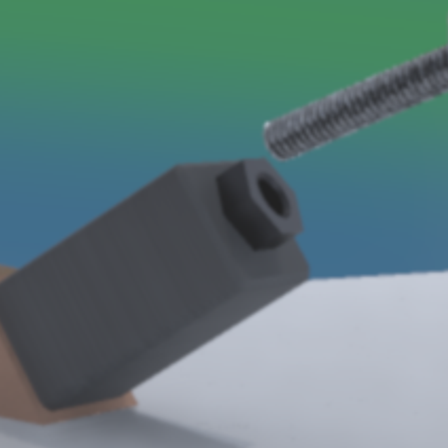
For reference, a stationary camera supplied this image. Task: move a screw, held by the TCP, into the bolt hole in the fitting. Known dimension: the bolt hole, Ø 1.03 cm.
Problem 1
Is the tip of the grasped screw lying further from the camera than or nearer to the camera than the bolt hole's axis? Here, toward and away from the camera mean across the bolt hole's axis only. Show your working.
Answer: Tip at (276, 141), bolt hole at (273, 195)
Gap along the axis ≈ 10.6 mm
Pushed straight in, it lands at (241, 164)
Its miss has a component of 11.2 px nearer to the camera
Scale that way ≈ 1.76 px/mm
Offset = 11.2 / 1.76 = 6.4 mm
=> nearer

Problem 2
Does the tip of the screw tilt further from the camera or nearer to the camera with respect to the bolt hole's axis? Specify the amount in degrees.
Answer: further, 11°

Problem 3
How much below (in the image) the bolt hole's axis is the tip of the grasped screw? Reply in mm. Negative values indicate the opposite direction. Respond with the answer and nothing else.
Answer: -10.0

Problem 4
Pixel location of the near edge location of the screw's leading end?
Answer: (265, 147)

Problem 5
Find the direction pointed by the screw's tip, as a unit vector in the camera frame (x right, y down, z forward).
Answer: [-0.74, 0.30, 0.60]

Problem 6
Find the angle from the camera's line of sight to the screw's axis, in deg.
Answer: 56°

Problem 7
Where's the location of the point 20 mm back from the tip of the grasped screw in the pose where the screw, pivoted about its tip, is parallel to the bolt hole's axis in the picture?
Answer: (344, 97)
